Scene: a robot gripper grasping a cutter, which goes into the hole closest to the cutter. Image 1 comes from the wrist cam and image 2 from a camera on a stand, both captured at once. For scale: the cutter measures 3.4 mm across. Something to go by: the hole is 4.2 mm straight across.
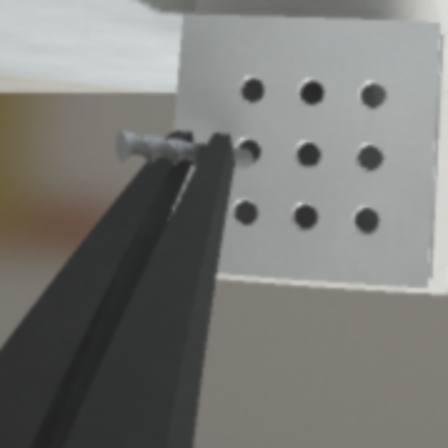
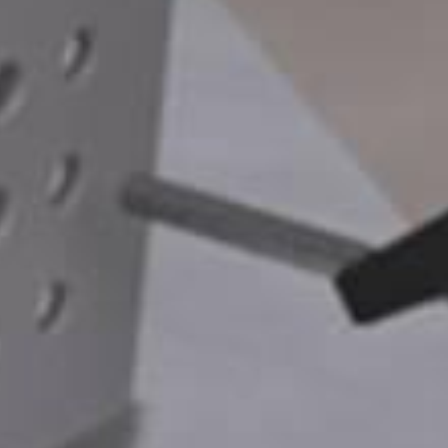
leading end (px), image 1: (244, 159)
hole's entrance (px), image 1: (247, 151)
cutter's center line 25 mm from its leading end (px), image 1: (196, 154)
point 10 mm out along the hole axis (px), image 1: (231, 148)
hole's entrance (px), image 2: (68, 183)
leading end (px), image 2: (128, 190)
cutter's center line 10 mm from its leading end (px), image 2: (239, 226)
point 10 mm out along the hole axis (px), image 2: (176, 218)
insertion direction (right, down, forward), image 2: [-0.79, -0.23, 0.57]
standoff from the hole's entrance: 6.1 mm
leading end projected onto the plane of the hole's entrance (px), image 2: (62, 169)
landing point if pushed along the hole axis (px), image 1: (253, 160)

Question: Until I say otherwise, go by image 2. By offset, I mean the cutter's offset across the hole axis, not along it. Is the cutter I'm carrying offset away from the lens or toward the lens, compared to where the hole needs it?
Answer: It's offset toward the lens.

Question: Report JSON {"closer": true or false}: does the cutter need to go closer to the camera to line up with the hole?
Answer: {"closer": false}
